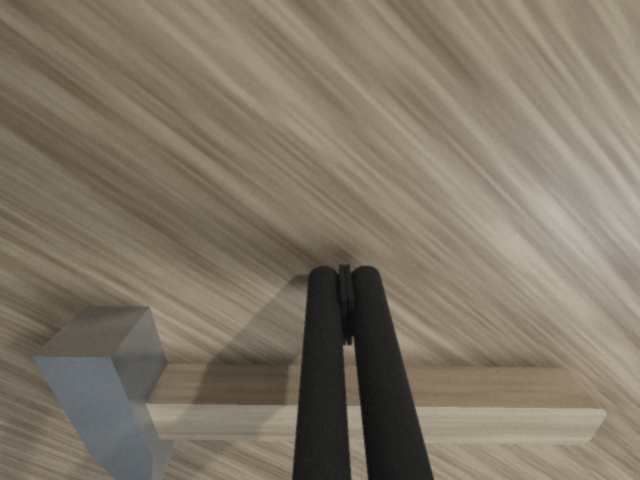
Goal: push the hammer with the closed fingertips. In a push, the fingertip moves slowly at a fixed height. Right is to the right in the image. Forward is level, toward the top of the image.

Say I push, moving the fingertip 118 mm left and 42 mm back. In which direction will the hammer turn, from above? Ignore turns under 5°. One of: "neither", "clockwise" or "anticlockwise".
anticlockwise
